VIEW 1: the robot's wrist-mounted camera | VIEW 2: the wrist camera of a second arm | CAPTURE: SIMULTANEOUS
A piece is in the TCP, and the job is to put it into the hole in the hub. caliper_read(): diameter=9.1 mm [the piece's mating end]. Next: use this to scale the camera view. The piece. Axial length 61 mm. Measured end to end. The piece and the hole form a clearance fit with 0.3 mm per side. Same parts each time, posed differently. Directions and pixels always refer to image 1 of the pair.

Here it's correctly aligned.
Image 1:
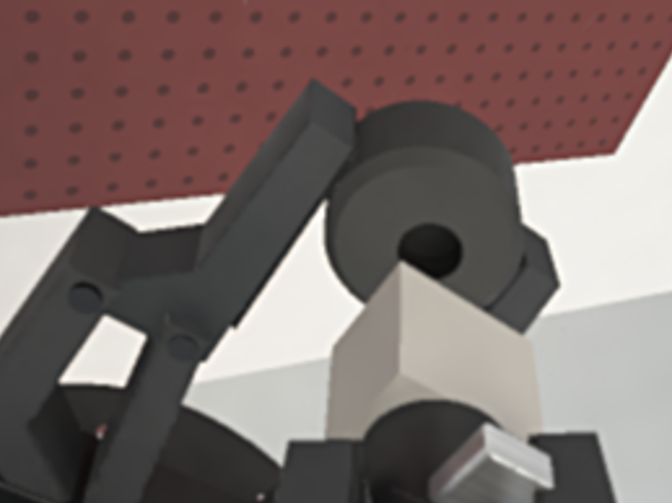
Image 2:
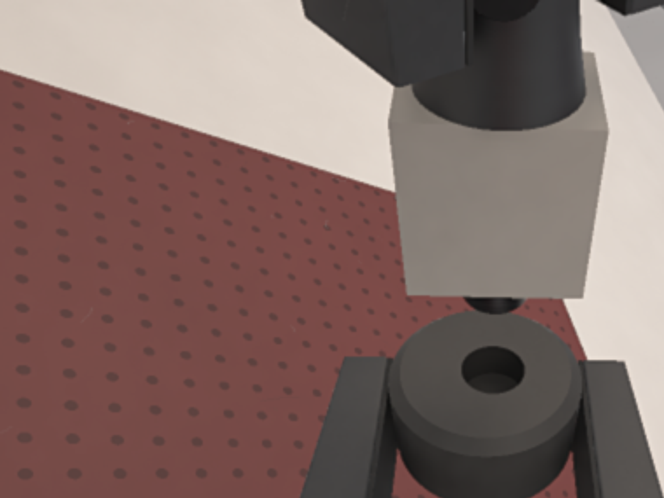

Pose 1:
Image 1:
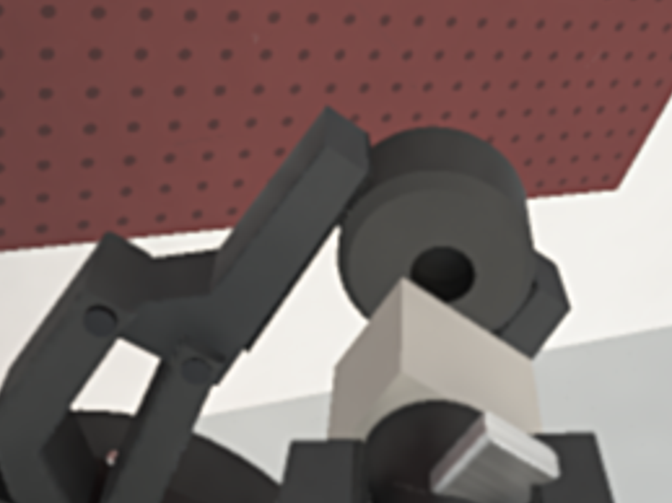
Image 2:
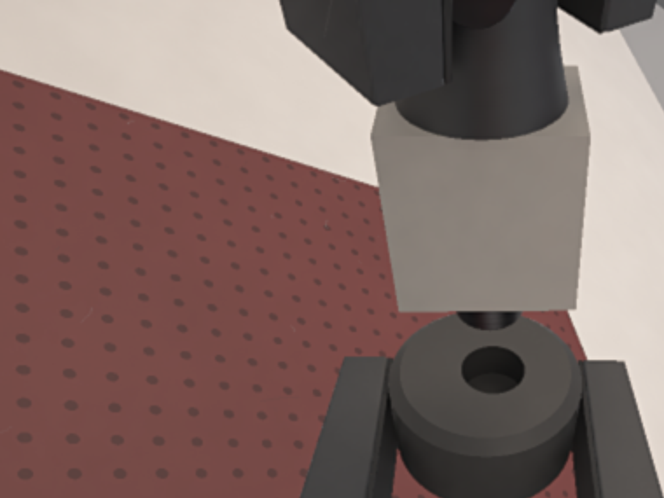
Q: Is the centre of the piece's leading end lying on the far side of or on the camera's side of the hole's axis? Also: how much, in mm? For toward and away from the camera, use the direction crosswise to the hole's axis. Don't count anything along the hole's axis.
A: 1.2 mm to the far side

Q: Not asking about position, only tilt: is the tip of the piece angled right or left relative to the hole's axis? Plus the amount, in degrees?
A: 0°

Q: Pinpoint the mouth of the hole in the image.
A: [442, 275]

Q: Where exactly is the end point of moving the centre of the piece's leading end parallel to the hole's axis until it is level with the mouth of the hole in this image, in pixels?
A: [431, 282]

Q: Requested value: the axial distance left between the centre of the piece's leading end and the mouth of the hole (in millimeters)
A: 14.3

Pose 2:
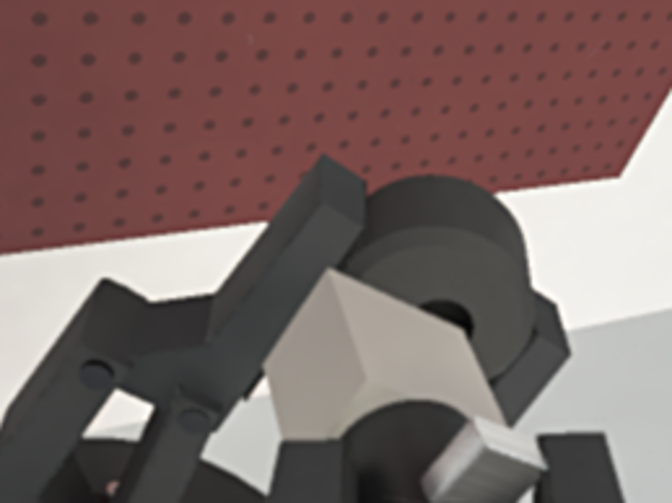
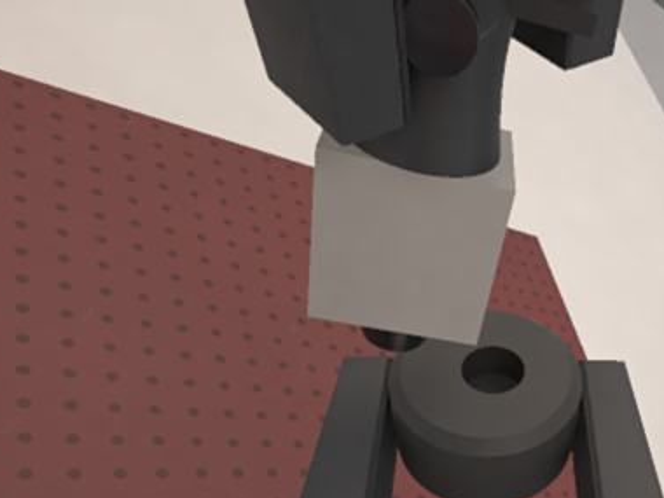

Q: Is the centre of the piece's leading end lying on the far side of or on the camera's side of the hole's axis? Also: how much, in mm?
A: 7.1 mm to the camera's side

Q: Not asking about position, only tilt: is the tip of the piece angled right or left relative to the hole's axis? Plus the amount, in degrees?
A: 14° left

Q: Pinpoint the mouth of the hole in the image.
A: [441, 326]

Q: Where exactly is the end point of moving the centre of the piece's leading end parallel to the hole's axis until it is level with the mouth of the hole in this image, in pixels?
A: [356, 282]

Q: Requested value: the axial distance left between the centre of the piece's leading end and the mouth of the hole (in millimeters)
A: 8.3

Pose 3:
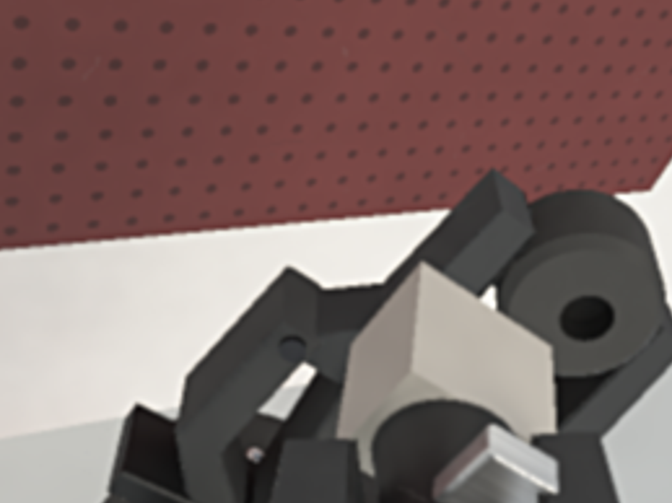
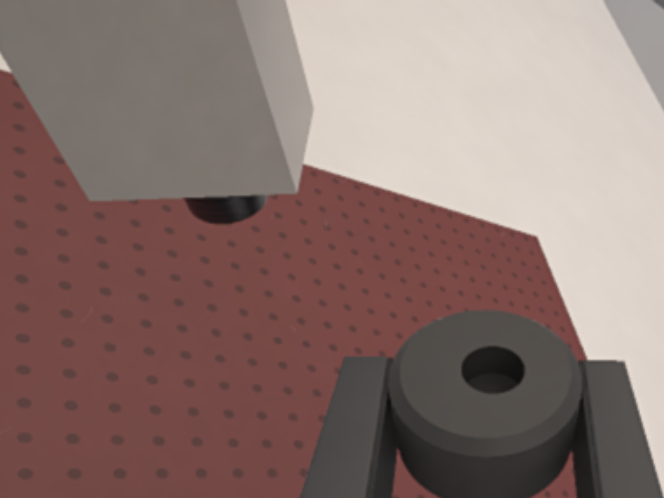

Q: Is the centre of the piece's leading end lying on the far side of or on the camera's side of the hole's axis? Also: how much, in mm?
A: 24.0 mm to the camera's side

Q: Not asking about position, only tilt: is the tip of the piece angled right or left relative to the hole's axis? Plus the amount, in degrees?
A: 3° right

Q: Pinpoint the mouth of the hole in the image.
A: [587, 318]

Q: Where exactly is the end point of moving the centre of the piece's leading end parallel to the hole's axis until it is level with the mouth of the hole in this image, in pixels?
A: [448, 210]

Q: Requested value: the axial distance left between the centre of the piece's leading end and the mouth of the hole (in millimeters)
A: 27.7
